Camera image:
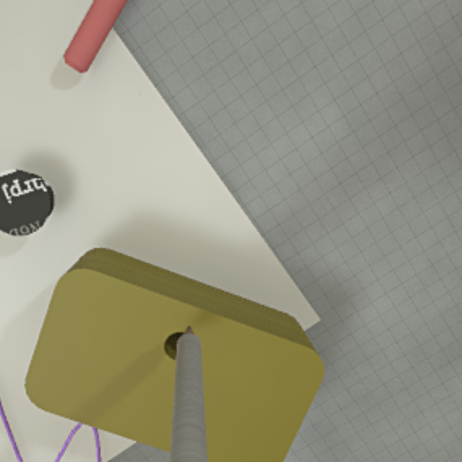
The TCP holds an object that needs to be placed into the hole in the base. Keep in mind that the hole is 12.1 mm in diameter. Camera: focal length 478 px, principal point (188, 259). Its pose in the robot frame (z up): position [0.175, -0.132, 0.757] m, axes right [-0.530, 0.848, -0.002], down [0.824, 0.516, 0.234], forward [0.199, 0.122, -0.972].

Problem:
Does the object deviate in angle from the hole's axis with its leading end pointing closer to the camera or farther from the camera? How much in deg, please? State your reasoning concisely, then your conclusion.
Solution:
Leading end at (189, 327)
50 mm back along its center line: (188, 392)
If it were straight, that would be at (189, 392)
The difference has a component of 0.6 px farther from the camera
At about 3.18 px/mm, that's 0.6 / 3.18 = 0.2 mm
Its tail end leans asin(0.2 / 50) = 0° that way
Final answer: 0°
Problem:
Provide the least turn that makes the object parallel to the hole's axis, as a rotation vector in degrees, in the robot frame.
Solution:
[0, 0, 0]
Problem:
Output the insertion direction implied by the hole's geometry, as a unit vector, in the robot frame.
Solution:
[0.00, 0.00, -1.00]
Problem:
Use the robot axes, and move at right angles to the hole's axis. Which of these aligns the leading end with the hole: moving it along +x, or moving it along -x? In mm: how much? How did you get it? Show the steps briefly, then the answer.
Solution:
Move right ≈ -3.4 mm, along [-0.51, 0.86, 0.00]
Move farther from the camera ≈ 8.4 mm, along [0.86, 0.51, 0.00]
x: -3.4 × -0.51 + 8.4 × 0.86 = 9.0 mm
Final answer: +x, 9.0 mm
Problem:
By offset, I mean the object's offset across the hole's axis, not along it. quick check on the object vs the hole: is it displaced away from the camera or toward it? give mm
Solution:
toward the camera, 8.4 mm
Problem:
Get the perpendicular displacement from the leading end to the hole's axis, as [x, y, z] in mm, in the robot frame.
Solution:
[9.0, 1.4, 0.0]
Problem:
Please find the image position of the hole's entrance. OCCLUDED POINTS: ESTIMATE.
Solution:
(179, 346)
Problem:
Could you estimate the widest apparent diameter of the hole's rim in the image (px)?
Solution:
31 px
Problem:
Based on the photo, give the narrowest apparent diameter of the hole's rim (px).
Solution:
28 px
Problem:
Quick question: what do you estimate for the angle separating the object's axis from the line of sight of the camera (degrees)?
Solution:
22°
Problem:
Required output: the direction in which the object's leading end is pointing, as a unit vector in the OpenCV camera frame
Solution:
[0.00, -0.24, 0.97]
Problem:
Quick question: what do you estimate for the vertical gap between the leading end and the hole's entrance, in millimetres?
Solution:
0.2 mm
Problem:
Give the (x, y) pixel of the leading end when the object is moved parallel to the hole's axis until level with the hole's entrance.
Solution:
(189, 326)
